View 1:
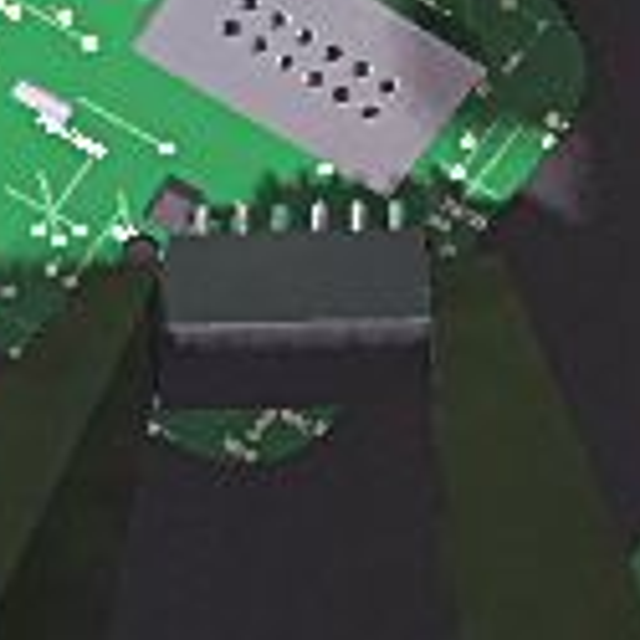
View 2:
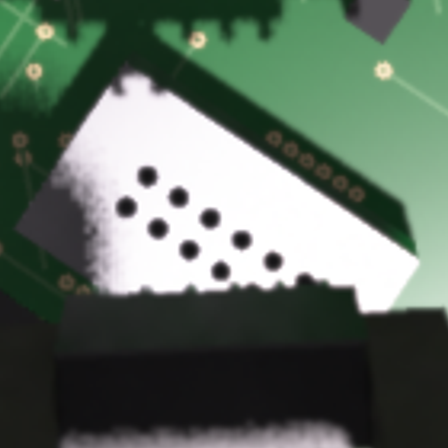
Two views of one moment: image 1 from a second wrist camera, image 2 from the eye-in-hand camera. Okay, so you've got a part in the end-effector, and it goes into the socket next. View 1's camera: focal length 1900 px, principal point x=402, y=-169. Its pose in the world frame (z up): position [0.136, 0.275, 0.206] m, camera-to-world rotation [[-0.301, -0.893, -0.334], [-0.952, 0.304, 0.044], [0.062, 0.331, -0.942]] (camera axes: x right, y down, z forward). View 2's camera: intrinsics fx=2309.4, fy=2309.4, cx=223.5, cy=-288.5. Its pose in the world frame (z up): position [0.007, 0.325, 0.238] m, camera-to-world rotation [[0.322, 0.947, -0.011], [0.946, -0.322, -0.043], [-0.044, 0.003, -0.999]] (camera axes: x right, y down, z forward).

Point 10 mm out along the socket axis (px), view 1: x=312, y=103

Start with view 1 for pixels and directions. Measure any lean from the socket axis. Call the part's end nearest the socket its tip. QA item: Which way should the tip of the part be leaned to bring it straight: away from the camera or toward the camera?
The tip should be leaned 2° toward the camera.
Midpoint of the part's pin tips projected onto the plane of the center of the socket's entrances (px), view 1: x=298, y=75
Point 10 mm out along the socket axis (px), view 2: x=210, y=271

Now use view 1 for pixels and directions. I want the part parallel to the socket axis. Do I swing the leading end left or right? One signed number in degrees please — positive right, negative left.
-3
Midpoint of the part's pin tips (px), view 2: x=213, y=311
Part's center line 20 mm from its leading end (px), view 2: x=213, y=393
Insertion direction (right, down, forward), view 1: [-0.06, -0.33, 0.94]

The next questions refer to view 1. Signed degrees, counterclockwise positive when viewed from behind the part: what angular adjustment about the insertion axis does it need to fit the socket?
-36

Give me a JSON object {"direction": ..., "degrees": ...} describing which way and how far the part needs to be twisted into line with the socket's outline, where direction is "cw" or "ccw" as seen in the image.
{"direction": "cw", "degrees": 36}
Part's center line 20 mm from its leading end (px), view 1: x=292, y=352
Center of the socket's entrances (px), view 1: x=310, y=58
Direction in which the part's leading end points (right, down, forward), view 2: [0.00, -0.03, 1.00]
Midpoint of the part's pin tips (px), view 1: x=301, y=227

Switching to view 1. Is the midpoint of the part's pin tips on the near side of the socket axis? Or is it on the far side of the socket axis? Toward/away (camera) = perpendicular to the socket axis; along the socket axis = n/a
Far side
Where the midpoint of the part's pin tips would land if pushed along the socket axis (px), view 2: x=229, y=225
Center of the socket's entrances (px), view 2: x=215, y=245
